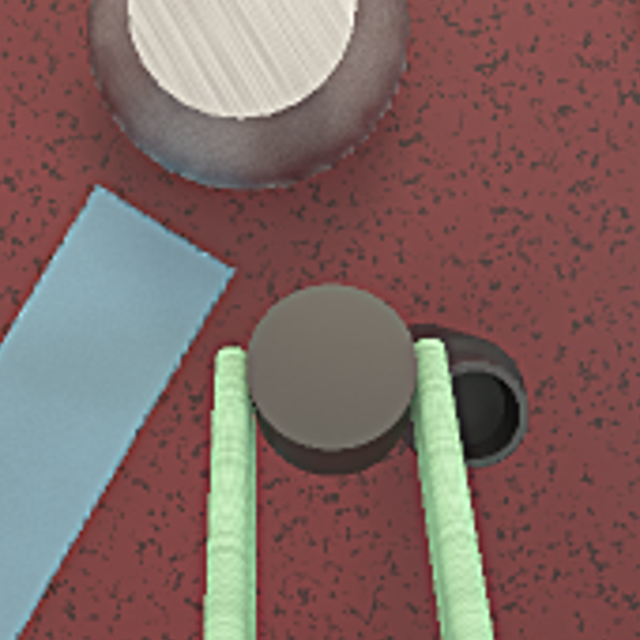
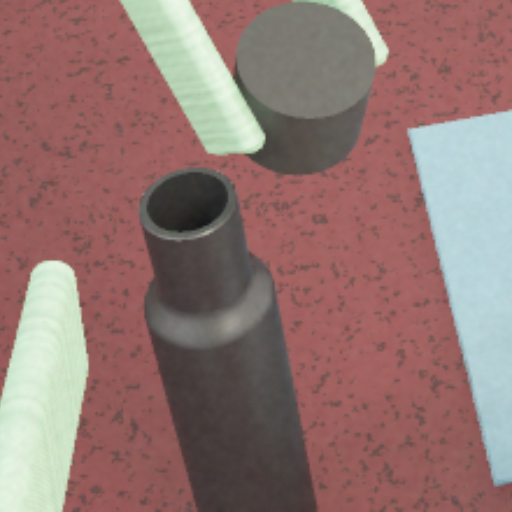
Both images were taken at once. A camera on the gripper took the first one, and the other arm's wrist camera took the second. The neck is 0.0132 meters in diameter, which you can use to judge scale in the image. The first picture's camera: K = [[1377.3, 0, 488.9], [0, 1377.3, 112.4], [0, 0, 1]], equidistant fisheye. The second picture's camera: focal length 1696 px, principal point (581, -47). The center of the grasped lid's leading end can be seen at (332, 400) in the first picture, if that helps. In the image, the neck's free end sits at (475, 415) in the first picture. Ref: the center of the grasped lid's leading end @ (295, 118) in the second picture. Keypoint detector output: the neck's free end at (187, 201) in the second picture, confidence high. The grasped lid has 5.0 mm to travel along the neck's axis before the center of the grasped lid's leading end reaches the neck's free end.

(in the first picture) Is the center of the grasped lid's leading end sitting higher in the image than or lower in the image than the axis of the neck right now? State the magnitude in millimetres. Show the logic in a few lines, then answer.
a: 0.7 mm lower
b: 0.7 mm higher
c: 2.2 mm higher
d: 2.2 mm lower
Leading end at (332, 400), neck at (475, 415)
Gap along the axis ≈ 5.0 mm
Pushed straight on, it lands at (332, 397)
Its miss has a component of 17.8 px up in the image
Scale that way ≈ 8.25 px/mm
Offset = 17.8 / 8.25 = 2.2 mm
So: c

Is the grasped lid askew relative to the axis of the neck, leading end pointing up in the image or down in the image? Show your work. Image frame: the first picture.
Leading end at (332, 400)
10 mm back along its center line: (331, 378)
If it were straight, that would be at (333, 407)
The difference has a component of 29.3 px up in the image
At about 9.1 px/mm, that's 29.3 / 9.1 = 3.2 mm
Its rear end leans asin(3.2 / 10) = 19° that way, so its leading end points down in the image
So: Down

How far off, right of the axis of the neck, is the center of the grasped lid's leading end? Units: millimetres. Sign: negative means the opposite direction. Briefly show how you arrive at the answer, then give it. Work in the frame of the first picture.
Leading end at (332, 400), neck at (475, 415)
Gap along the axis ≈ 5.0 mm
Pushed straight on, it lands at (332, 397)
Its miss has a component of 143.7 px left
Scale that way ≈ 8.32 px/mm
Offset = 143.7 / 8.32 = 17.3 mm
So: -17.3
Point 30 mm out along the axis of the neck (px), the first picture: (509, 441)
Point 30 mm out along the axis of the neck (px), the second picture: (149, 36)
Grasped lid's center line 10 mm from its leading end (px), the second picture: (303, 79)
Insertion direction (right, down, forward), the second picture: [0.01, 0.77, 0.63]
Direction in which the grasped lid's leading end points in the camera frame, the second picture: [-0.23, 0.59, 0.77]
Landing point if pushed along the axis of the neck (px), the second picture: (299, 143)

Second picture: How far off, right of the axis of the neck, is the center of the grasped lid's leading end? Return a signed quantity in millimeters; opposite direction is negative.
16.2

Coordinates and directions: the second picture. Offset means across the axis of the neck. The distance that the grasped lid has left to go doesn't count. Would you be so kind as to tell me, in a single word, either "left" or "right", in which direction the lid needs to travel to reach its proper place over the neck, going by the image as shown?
left
